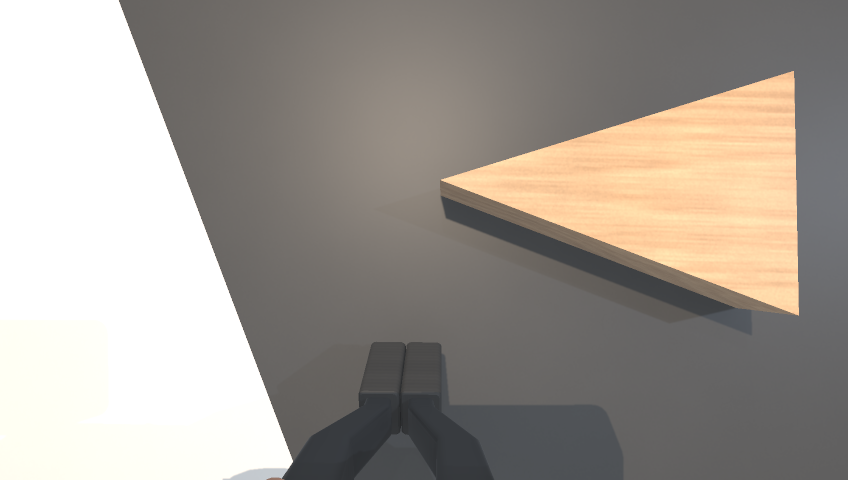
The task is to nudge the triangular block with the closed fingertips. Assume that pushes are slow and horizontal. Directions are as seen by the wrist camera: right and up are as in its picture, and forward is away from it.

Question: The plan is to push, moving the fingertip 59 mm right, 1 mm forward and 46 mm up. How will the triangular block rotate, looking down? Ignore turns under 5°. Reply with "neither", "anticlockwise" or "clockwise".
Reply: clockwise
